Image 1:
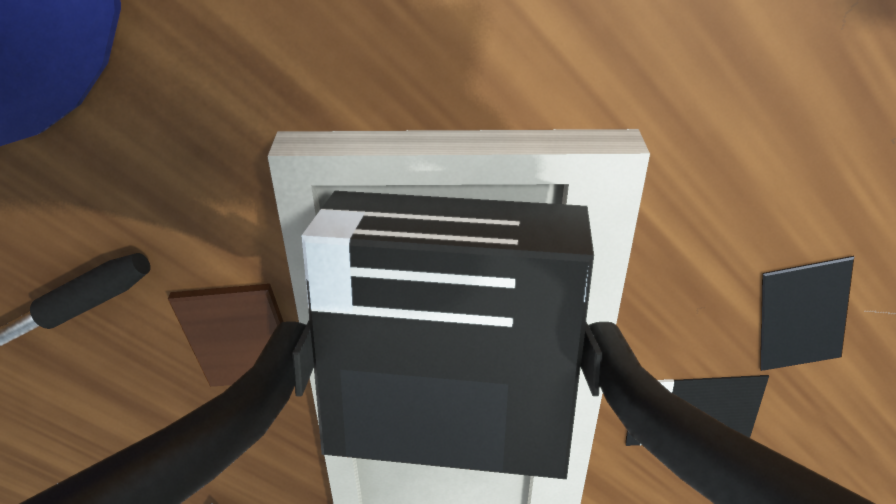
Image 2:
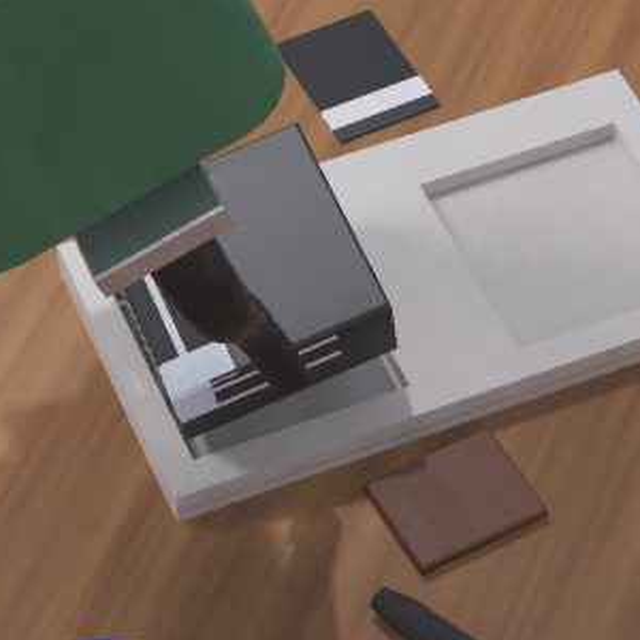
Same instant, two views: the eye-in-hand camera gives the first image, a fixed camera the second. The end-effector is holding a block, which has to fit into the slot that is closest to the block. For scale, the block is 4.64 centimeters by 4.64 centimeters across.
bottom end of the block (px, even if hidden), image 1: (456, 304)

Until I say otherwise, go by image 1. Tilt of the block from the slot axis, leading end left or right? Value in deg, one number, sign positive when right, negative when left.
7

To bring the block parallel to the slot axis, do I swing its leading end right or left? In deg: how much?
left, 7°

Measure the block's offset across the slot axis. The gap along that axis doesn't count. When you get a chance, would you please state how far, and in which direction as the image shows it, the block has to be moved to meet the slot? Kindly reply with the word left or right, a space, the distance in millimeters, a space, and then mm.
left 3.1 mm

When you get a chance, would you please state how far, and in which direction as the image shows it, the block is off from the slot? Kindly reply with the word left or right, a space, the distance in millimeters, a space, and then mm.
right 3.1 mm
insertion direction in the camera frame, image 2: [0.00, 0.58, 0.81]
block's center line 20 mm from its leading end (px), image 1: (443, 364)
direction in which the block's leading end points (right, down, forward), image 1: [0.13, -0.45, 0.89]
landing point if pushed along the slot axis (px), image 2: (248, 324)
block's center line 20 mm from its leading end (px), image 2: (237, 259)
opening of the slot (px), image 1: (441, 282)

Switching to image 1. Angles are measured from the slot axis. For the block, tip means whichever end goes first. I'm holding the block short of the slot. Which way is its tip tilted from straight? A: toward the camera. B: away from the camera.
B

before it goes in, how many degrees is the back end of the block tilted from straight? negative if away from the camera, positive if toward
+11°
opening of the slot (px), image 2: (256, 334)
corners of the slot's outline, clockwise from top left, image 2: (108, 284), (316, 217), (410, 386), (193, 460)
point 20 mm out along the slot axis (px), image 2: (258, 275)

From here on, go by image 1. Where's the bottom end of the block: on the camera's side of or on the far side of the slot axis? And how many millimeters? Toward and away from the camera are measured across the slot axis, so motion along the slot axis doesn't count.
camera's side, 0.6 mm
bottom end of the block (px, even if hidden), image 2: (249, 303)
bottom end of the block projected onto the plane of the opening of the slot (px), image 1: (456, 280)
